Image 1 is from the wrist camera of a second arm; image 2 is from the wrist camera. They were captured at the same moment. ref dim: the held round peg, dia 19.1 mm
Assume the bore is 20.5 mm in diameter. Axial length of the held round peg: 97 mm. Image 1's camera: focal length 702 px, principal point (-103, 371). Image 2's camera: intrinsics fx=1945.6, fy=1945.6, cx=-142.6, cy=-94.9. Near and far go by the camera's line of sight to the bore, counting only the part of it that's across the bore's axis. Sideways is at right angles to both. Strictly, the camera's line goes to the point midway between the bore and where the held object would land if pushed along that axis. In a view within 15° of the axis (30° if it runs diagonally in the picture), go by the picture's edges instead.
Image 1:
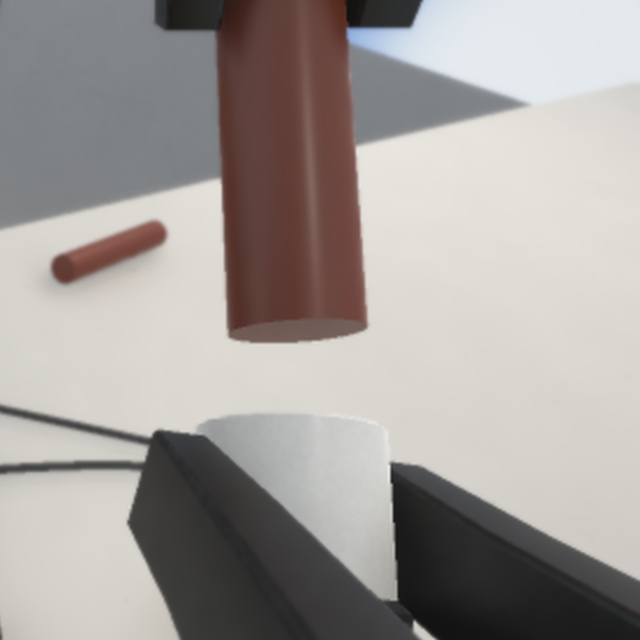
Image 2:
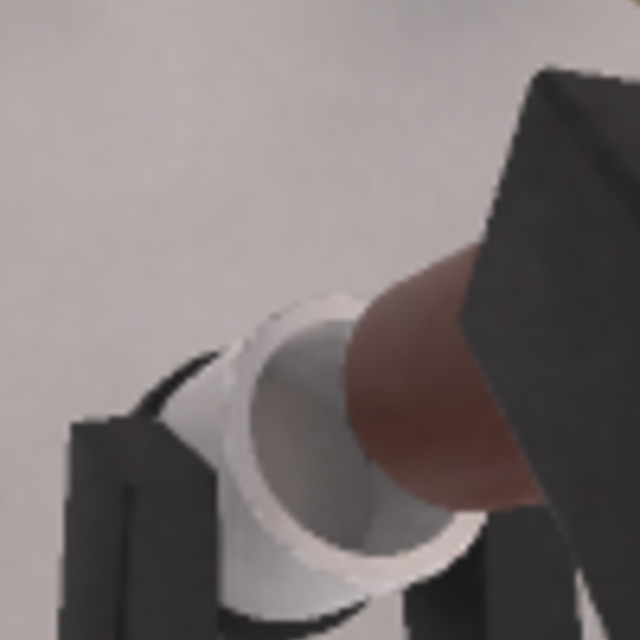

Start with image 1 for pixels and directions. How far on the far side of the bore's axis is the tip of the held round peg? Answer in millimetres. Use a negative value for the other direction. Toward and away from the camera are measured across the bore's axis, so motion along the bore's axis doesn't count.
1.1
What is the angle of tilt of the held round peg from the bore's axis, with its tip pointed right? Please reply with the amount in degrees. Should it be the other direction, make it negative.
1
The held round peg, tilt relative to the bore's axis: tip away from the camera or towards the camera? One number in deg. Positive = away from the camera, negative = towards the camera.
8
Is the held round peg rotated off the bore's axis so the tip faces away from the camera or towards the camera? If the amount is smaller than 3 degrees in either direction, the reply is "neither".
Away
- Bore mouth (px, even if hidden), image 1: (285, 429)
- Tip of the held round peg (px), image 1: (294, 332)
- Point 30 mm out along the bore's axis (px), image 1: (281, 246)
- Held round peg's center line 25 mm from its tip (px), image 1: (286, 180)
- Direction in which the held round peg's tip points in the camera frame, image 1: [-0.03, 0.99, -0.14]
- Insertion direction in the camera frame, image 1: [-0.11, 0.96, -0.25]
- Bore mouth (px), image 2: (361, 434)
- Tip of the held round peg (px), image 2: (459, 389)
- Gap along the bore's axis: 15.8 mm
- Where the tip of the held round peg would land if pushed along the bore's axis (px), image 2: (381, 432)
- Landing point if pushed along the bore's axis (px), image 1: (297, 431)
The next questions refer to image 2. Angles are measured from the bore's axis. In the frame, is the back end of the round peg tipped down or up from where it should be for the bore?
down
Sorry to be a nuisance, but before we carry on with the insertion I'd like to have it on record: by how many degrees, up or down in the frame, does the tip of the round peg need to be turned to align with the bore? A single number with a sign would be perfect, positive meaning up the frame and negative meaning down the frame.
-4°
